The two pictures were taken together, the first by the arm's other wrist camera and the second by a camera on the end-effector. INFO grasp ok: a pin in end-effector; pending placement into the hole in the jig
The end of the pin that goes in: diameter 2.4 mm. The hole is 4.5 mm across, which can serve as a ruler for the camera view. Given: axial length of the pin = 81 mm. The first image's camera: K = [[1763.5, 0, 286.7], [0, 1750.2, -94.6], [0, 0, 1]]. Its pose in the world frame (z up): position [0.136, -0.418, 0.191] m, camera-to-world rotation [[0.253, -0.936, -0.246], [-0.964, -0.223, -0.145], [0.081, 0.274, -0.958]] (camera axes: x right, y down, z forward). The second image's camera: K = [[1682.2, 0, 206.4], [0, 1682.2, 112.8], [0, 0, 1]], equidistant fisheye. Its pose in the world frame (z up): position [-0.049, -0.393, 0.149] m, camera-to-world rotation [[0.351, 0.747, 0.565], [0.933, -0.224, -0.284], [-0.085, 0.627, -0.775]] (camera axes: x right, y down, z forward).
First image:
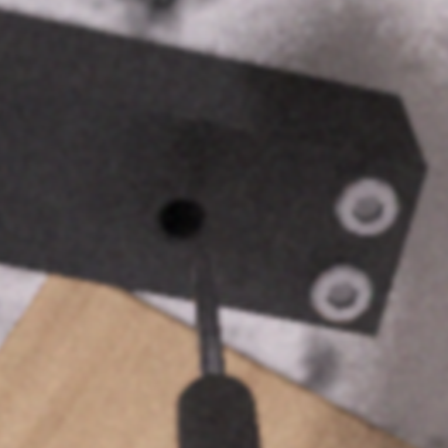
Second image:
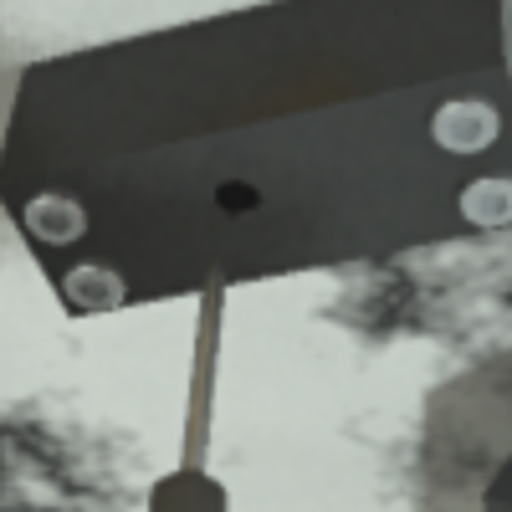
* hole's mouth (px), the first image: (181, 221)
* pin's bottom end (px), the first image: (201, 250)
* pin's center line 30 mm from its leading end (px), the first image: (216, 410)
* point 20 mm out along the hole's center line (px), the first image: (186, 315)
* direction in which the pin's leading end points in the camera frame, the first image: [-0.09, -0.27, 0.96]
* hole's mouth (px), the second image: (236, 200)
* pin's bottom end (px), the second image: (217, 260)
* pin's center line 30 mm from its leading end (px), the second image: (189, 498)
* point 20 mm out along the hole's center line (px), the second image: (220, 341)
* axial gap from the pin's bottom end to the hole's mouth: 7.6 mm
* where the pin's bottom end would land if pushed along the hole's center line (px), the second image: (223, 209)
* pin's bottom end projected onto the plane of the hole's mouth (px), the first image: (199, 217)

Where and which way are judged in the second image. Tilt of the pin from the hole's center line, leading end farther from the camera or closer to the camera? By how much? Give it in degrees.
closer, 0.5°

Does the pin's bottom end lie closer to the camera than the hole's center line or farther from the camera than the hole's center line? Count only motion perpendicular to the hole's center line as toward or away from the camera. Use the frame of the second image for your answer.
farther

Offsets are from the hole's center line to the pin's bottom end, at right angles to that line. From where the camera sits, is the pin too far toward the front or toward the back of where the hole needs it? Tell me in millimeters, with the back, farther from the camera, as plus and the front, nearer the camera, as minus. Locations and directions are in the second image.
+1.5 mm

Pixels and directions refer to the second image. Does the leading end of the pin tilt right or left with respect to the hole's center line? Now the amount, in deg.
0.0°

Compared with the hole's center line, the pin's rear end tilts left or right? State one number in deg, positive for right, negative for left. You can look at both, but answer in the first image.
0.4
